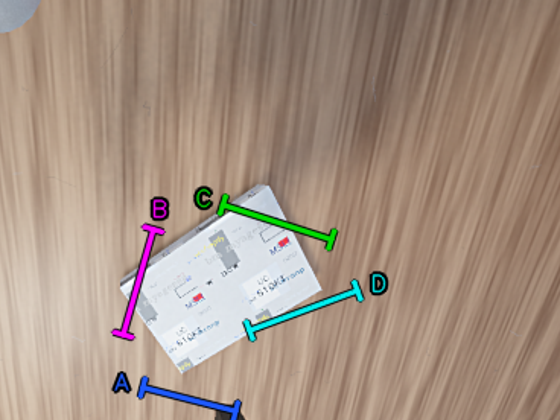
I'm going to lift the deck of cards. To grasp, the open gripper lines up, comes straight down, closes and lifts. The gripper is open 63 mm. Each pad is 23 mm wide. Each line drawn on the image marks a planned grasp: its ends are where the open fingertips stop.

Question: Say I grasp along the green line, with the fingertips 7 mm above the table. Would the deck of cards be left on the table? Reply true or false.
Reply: true
